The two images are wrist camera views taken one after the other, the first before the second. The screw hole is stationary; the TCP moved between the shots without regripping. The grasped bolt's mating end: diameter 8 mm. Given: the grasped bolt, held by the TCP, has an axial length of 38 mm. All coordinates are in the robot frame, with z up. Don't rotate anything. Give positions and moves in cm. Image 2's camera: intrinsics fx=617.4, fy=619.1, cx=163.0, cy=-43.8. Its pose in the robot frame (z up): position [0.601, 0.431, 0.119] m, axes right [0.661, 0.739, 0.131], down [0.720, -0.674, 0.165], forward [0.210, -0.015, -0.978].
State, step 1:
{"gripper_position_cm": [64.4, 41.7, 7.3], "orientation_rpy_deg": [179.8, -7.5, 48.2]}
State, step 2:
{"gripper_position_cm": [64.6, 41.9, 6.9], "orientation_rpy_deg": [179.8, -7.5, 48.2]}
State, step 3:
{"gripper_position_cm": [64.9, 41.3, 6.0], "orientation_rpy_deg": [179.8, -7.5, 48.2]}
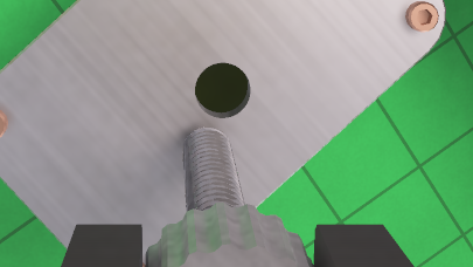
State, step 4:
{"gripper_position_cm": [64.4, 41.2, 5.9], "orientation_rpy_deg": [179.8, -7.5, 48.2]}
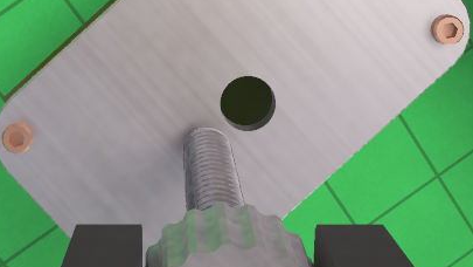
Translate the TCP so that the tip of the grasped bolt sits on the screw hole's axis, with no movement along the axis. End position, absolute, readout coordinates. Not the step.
[64.4, 42.2, 5.9]
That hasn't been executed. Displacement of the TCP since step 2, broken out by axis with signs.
[-0.2, -0.7, -1.0]
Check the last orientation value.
[179.8, -7.5, 48.2]
